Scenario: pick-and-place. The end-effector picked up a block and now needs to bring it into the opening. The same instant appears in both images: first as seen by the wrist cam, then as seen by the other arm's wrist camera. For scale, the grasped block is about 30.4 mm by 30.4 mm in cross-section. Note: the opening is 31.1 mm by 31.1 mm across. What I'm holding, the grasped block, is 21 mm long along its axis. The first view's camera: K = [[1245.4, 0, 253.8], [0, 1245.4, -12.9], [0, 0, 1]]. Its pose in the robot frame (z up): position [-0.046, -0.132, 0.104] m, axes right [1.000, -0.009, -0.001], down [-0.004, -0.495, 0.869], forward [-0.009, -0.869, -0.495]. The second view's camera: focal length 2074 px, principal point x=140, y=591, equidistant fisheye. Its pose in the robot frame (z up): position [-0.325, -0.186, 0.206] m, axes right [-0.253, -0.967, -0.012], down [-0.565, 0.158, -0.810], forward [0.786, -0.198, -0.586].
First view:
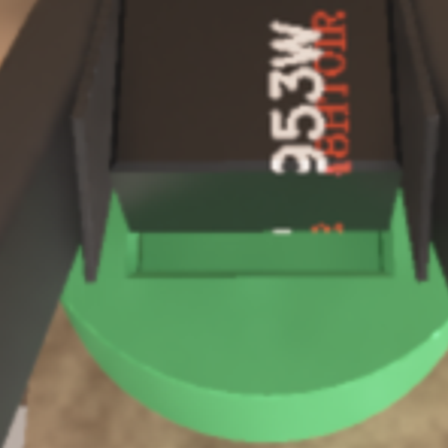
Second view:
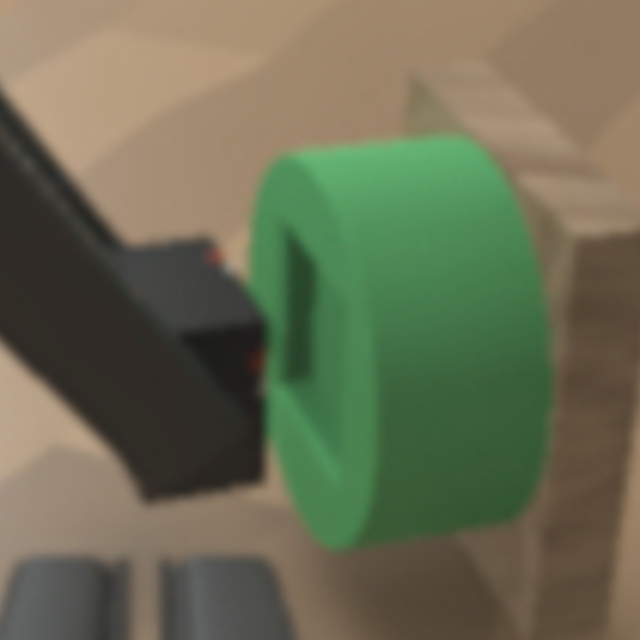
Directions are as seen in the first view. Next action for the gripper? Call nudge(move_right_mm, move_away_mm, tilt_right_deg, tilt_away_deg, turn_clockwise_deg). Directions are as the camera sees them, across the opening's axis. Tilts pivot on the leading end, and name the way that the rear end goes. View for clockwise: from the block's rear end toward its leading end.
nudge(0.0, -0.1, 1, 0, 0)
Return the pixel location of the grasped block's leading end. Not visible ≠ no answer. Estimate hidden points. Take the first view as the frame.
x=259, y=115
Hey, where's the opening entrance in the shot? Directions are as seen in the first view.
x=259, y=151
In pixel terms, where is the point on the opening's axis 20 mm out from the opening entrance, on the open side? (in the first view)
x=259, y=86
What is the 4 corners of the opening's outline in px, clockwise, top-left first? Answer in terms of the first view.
x=146, y=46, x=373, y=45, x=384, y=267, x=135, y=267
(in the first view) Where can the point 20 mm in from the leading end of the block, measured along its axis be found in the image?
x=255, y=41
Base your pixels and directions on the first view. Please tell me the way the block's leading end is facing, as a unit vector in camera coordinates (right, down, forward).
[0.02, 0.49, 0.87]
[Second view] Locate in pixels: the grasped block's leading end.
x=240, y=358
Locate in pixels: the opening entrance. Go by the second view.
x=308, y=348
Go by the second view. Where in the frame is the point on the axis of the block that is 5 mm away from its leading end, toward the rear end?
x=210, y=362
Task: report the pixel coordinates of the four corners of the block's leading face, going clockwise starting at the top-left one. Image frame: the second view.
x=214, y=240, x=270, y=320, x=266, y=479, x=213, y=391
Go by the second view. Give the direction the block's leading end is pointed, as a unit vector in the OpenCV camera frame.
[0.96, -0.16, 0.21]
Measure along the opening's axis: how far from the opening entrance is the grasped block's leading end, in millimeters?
11.5 mm
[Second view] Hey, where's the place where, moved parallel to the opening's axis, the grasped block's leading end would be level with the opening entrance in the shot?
x=308, y=348
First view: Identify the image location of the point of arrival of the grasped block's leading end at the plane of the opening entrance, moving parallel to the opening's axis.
x=259, y=151
